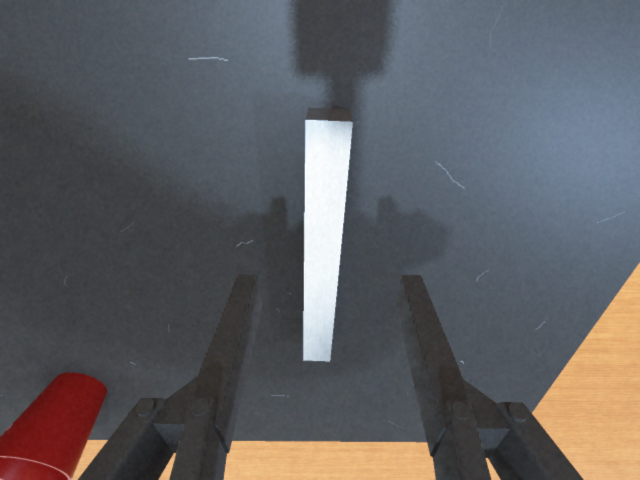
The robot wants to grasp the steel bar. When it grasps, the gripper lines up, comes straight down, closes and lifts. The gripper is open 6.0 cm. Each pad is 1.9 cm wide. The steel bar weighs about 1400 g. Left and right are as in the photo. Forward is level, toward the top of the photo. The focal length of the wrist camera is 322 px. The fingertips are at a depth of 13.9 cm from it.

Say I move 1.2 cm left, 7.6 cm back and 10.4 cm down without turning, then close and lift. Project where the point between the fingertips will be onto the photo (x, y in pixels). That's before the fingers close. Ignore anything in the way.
(313, 265)

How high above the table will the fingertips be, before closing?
1.7 cm

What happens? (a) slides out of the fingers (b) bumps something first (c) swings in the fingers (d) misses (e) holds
e
